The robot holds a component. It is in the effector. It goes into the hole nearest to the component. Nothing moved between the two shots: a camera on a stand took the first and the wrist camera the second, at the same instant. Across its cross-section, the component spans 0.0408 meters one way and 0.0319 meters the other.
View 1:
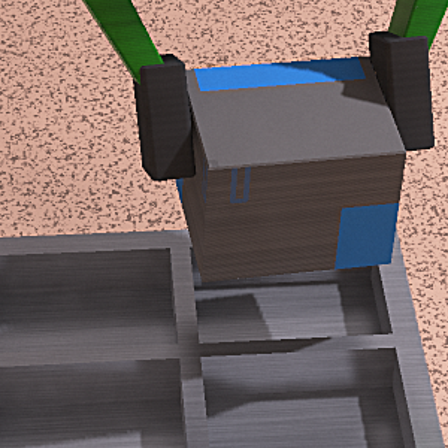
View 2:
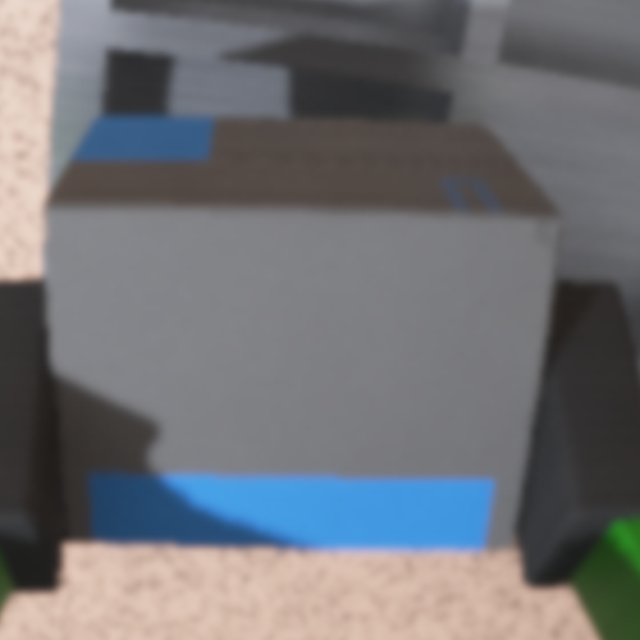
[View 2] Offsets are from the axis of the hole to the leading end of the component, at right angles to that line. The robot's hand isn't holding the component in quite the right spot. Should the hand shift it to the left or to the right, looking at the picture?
It should shift it to the left.

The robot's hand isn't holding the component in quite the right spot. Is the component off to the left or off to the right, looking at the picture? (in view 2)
It's off to the right.

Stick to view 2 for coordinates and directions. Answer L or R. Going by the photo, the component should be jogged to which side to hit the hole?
L

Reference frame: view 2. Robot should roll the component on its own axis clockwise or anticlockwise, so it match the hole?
clockwise

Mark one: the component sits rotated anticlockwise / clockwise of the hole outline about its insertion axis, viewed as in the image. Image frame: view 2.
anticlockwise

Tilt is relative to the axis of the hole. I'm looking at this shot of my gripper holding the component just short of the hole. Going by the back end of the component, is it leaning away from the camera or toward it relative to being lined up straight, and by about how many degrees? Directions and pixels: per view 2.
Toward the camera, 5°

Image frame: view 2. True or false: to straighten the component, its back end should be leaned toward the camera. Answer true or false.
false

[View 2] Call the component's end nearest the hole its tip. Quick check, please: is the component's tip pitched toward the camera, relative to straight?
No
